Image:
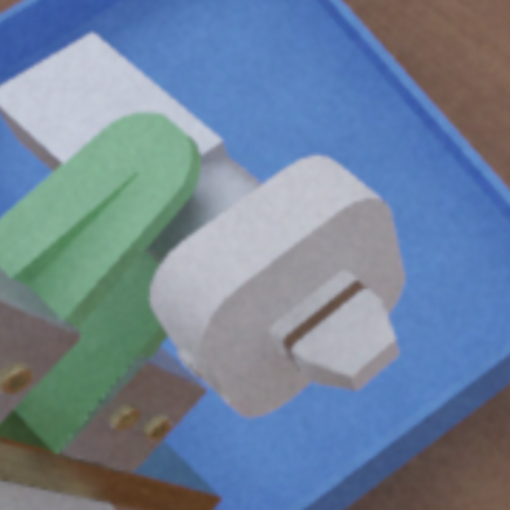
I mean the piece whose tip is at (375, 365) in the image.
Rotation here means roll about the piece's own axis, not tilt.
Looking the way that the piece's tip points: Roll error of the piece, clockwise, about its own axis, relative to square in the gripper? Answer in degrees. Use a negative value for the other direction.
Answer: -18

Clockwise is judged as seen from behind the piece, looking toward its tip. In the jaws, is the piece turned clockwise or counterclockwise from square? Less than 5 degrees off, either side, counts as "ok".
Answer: Counterclockwise
